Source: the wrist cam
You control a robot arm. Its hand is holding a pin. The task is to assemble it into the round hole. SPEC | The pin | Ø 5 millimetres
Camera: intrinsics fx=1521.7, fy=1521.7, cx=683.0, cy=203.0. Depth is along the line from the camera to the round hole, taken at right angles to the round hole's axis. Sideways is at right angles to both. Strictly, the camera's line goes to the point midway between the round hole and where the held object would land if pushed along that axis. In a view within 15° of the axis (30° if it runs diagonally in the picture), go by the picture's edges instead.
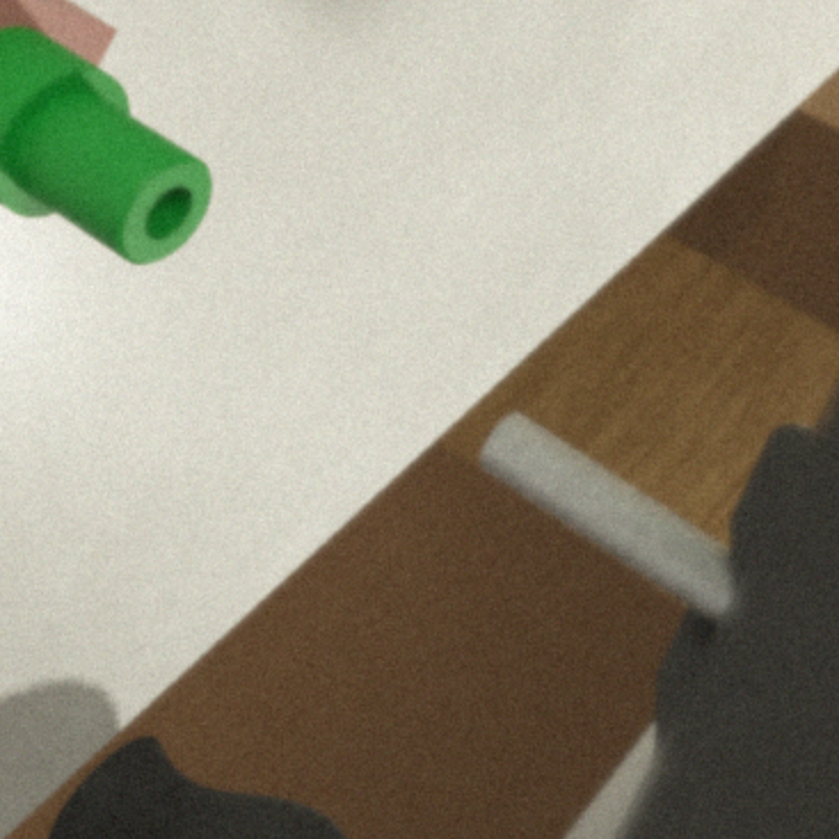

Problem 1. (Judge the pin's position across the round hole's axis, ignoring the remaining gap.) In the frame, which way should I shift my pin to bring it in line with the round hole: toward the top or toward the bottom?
top

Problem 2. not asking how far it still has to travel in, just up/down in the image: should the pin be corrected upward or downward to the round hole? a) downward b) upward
b

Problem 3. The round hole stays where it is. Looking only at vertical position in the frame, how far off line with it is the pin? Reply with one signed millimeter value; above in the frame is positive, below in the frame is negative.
-0.7 mm
